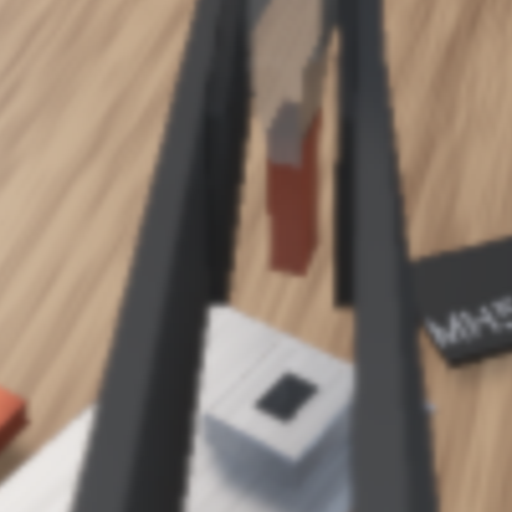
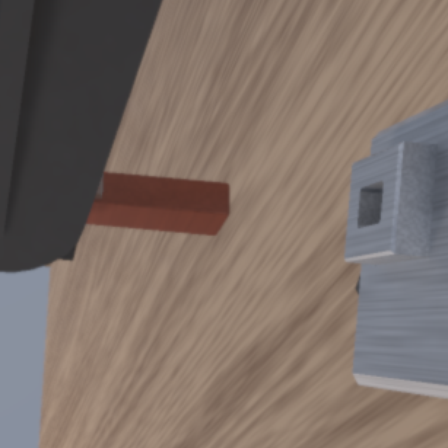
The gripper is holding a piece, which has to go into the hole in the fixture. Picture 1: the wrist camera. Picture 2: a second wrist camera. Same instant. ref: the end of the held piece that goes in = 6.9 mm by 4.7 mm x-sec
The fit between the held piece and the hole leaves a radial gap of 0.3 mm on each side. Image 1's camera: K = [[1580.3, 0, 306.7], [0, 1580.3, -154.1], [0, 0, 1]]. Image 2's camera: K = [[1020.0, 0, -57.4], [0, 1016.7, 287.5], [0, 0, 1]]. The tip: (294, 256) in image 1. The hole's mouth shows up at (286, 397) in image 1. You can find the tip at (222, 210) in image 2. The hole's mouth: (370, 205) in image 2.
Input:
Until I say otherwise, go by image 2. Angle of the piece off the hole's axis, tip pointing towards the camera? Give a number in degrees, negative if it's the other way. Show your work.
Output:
If it were straight, the piece would be seen about 77° from end-on
It's seen about 77° from end-on
Its back end leans 77 - 77 = 0°
Answer: 0
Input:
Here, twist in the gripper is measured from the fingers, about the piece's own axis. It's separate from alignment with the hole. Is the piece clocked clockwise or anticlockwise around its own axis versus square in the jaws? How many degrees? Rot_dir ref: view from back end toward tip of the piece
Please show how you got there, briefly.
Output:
Across its tip, its midline runs from (222, 226) to (222, 194)
Square in the fingers, that would run from (223, 224) to (221, 196)
So it's rolled about 13° clockwise
Answer: clockwise, 13°
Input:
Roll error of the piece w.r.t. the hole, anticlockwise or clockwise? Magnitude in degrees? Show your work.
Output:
Across its tip, its midline runs from (222, 226) to (222, 194)
Matched to the hole, that would run from (221, 227) to (224, 192)
So it's rolled about 19° anticlockwise
Answer: anticlockwise, 19°
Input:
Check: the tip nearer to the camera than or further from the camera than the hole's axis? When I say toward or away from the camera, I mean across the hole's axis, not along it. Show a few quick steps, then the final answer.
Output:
Image 2: tip at (222, 210), hole at (370, 205)
Image 1: tip at (294, 256), hole at (286, 397)
Let g be the gap along the axis, d the offset away from image 2's camera, and s the offset downward in image 2
s ≈ 2.4 mm
In image 2 it looks 17.7 mm out along the axis: 0.94 g + 0.35 d = 17.7
In image 1 it looks 1.0 mm across the axis (right is positive): 0.69 d - 0.73 s = 1.0
Solving: g = 17.3 mm, d = 4.0 mm
Answer: further
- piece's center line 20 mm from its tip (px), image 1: (294, 115)
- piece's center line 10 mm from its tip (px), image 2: (146, 203)
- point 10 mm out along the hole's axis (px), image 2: (290, 197)
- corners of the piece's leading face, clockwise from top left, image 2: (229, 182), (229, 214), (216, 236), (216, 205)
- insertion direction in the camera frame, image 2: [1.00, 0.09, -0.03]
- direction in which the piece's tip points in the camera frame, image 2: [1.00, 0.09, -0.03]
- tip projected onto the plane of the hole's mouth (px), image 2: (356, 222)
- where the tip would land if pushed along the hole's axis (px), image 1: (294, 371)
